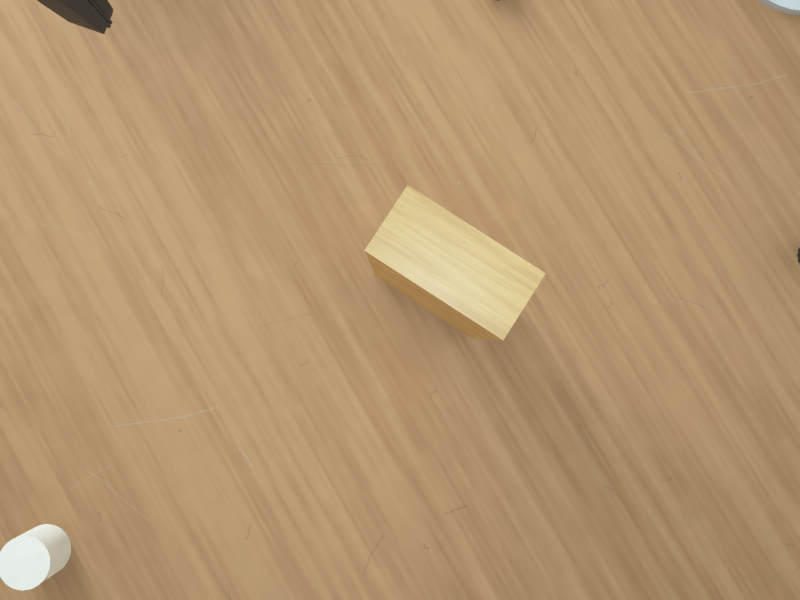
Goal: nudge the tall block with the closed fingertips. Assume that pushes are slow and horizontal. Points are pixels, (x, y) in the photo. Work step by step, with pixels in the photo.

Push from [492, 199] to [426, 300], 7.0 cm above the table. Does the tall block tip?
Center of mass: [445, 275]
The push is 7.0 cm up, and the edge of the base is 1.6 cm past the center of mass.
Tipping takes table friction over about 0.2, and most tables have more.
Answer: Yes
